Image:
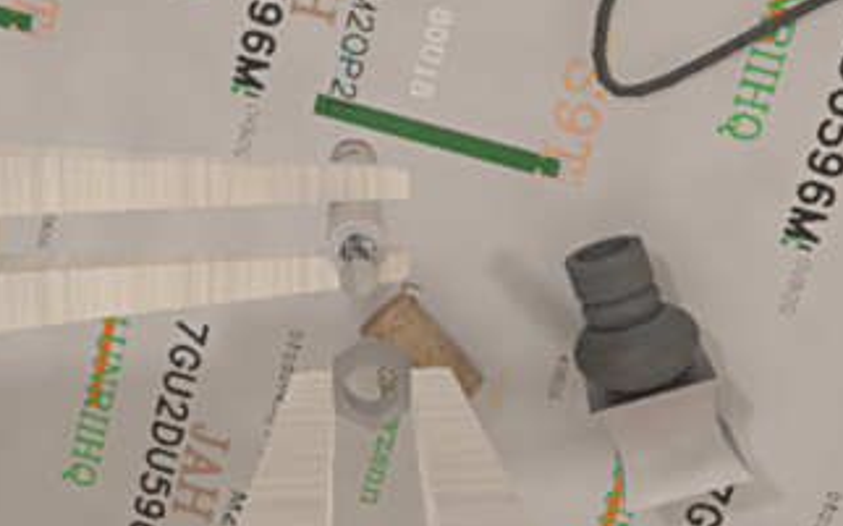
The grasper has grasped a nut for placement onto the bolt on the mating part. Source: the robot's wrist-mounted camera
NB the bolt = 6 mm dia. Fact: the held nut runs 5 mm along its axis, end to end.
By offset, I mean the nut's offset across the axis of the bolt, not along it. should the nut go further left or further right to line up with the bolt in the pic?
further left
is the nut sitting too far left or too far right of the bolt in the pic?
too far right
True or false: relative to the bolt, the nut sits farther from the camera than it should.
True
